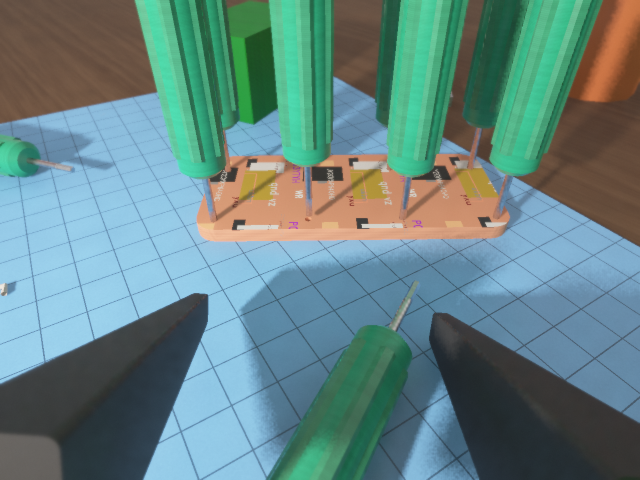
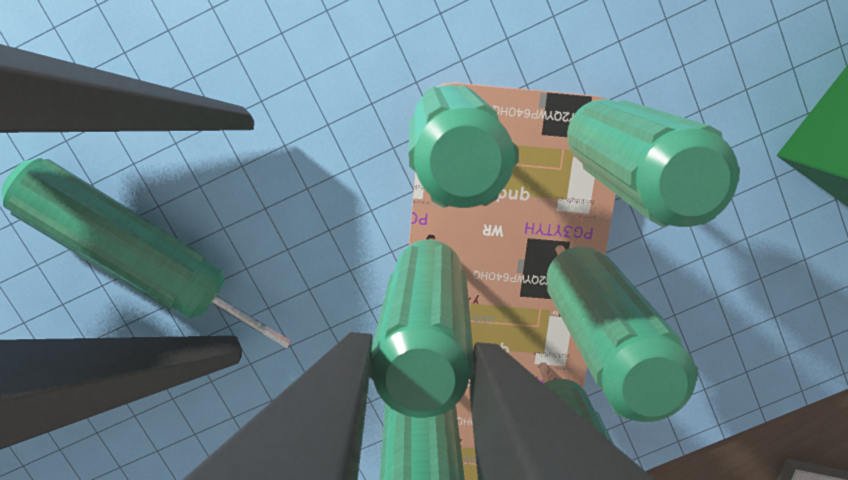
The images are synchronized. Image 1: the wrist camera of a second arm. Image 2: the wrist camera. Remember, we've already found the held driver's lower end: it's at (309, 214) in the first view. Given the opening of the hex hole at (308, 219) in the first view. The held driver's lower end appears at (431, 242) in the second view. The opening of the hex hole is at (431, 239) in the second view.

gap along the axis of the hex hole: 2.5 mm
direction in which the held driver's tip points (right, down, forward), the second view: [0.03, -0.25, 0.97]
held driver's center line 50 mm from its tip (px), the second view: (427, 290)
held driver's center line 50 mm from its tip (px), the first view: (305, 113)

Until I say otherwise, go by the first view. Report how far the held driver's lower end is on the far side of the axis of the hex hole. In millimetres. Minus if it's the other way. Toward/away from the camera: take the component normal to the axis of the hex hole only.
0.0
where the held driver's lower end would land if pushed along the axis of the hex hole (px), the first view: (309, 219)

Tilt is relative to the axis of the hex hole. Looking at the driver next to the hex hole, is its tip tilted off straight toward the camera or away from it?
Its tip is tilted off away from the camera.
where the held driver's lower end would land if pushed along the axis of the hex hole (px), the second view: (430, 240)
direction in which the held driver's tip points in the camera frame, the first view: [0.01, 0.74, 0.67]
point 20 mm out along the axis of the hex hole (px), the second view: (432, 256)
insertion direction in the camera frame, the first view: [0.00, 0.77, 0.64]

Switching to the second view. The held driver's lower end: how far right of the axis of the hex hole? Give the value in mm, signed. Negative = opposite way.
-0.1
